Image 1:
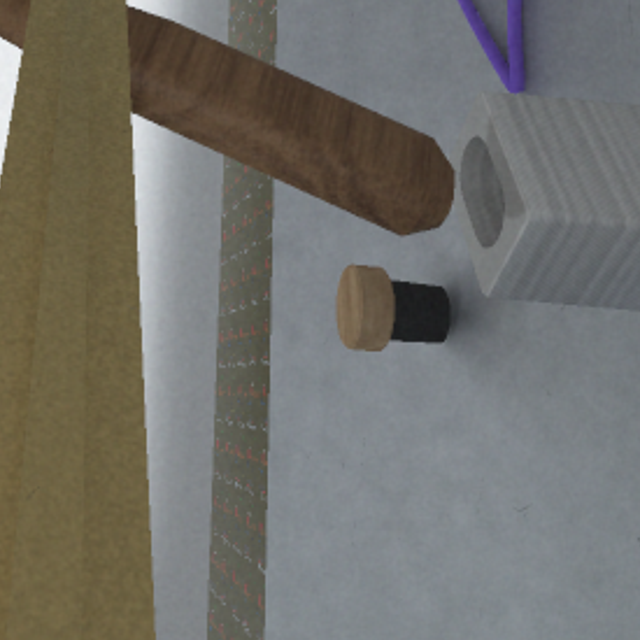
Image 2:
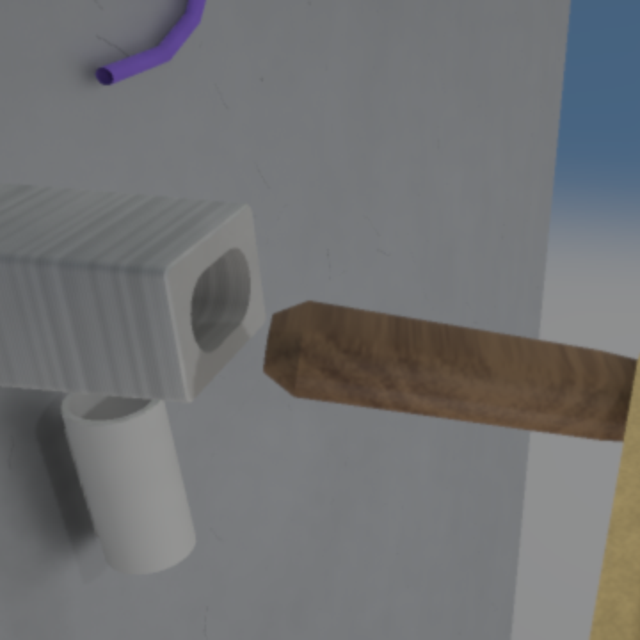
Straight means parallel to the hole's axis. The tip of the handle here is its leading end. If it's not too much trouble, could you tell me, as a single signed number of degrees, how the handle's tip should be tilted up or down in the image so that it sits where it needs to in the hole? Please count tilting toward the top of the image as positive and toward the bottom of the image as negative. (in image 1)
+20°
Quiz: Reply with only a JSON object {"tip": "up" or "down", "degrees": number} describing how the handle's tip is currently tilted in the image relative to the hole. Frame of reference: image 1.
{"tip": "down", "degrees": 20}
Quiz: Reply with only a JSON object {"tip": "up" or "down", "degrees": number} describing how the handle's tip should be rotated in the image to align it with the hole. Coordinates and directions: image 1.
{"tip": "up", "degrees": 20}
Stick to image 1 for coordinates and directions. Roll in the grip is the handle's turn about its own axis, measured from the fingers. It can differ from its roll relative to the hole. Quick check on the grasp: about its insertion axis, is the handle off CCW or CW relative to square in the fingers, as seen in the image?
CW
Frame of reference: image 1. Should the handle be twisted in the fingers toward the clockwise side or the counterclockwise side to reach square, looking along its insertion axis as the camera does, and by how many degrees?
the counterclockwise side, 6 degrees
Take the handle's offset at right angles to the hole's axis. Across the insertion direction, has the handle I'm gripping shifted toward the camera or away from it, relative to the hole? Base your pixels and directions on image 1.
It has shifted toward the camera.
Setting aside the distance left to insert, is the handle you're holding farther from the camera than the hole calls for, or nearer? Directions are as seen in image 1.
Nearer
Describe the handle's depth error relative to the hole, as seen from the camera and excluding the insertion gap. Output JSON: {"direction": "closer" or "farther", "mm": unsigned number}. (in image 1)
{"direction": "closer", "mm": 5.7}
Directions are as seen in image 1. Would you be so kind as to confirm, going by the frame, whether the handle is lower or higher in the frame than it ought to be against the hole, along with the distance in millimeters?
Lower, 1.5 mm
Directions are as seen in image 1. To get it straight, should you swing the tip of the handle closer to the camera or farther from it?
farther
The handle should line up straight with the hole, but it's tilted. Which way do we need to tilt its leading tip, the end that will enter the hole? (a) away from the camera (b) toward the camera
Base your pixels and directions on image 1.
a
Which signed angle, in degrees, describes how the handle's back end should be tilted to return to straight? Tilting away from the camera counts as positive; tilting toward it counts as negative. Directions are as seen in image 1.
-2°
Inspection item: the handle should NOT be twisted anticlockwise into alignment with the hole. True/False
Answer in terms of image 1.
False
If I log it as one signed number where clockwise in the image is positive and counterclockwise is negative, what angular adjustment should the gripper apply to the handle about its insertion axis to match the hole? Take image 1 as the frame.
-3°
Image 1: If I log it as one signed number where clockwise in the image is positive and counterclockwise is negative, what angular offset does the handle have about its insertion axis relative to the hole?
3°
